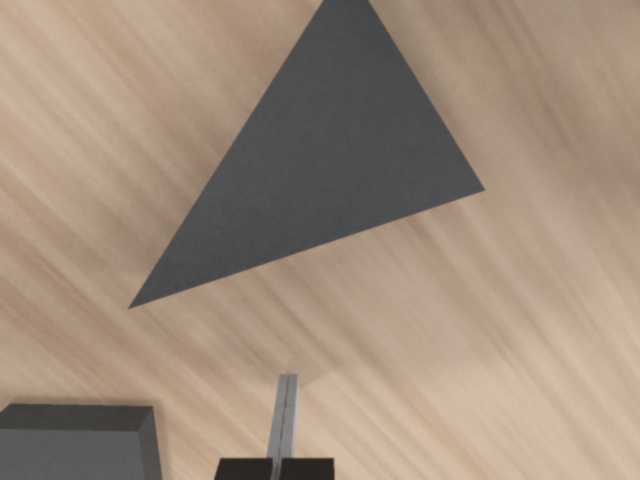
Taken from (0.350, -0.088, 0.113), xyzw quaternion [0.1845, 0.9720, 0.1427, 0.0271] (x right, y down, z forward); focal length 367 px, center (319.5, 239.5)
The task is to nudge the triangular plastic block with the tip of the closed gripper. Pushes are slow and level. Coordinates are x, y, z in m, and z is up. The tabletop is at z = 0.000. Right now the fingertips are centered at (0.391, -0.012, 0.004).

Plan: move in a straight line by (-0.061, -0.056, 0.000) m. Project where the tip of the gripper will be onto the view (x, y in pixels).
(406, 170)

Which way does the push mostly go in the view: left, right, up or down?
up

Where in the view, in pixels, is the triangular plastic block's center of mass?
(312, 166)

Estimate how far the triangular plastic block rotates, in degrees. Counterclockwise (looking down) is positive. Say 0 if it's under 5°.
19
